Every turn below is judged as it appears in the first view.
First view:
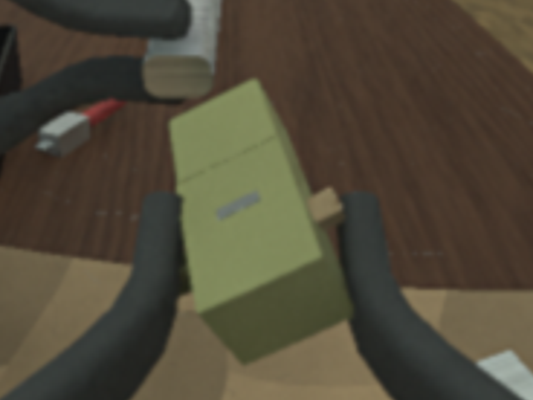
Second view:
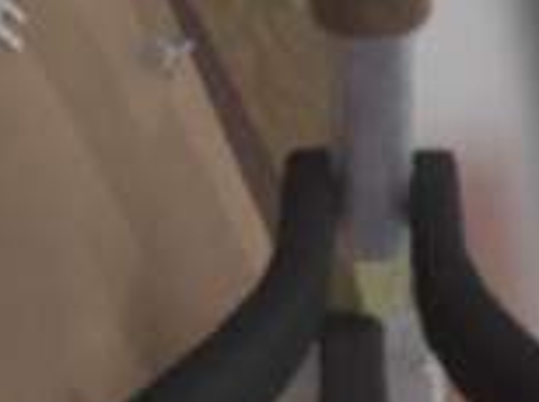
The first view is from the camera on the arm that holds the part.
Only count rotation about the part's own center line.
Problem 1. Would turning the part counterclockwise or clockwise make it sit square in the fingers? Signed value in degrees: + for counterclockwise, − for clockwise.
-25

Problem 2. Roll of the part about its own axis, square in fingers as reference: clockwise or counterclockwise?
counterclockwise
